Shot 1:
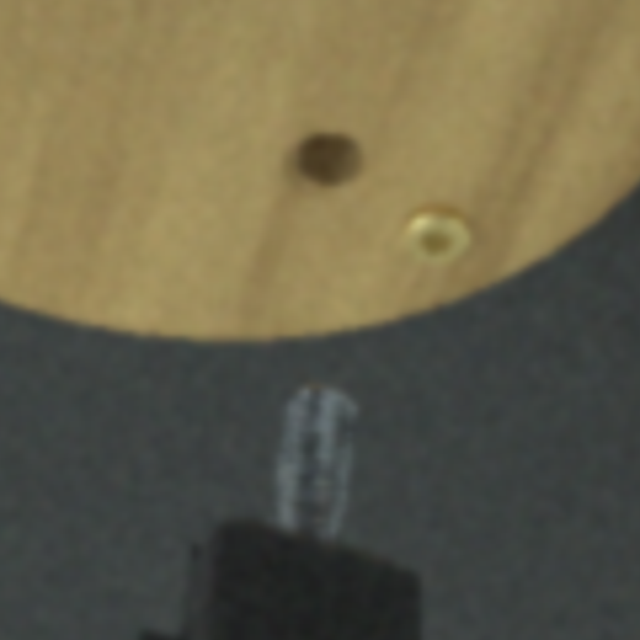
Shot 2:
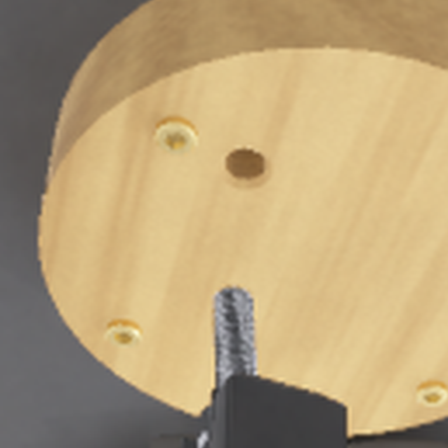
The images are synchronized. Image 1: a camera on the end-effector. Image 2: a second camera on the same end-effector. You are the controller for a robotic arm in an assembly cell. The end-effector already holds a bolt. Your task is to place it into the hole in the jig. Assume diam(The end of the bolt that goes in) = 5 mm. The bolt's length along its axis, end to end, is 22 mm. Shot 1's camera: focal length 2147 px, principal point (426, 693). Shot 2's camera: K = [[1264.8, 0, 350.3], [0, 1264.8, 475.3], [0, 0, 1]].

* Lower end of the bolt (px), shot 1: (323, 407)
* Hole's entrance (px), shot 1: (329, 167)
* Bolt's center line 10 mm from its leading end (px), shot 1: (306, 515)
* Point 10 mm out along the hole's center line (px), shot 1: (324, 259)
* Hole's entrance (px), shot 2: (245, 169)
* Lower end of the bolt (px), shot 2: (233, 299)
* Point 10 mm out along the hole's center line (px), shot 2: (241, 223)
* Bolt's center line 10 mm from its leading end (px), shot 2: (235, 362)
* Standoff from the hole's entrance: 24 mm
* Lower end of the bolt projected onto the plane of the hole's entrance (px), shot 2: (241, 162)
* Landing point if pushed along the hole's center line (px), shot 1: (335, 178)
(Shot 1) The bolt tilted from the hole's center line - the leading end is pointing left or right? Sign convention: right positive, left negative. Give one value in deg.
5
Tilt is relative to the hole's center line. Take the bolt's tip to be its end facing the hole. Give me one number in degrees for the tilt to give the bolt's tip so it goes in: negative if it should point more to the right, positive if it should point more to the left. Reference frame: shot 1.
+5°
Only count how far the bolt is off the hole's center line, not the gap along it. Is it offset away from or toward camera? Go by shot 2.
Toward
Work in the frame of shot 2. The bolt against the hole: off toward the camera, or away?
toward the camera
